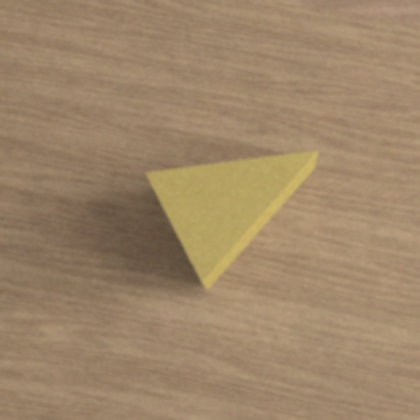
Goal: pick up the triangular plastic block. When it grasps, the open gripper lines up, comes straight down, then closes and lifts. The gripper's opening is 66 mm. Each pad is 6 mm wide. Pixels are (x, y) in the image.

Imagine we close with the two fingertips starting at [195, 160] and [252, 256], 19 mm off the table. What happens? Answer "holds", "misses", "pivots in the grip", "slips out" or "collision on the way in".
holds
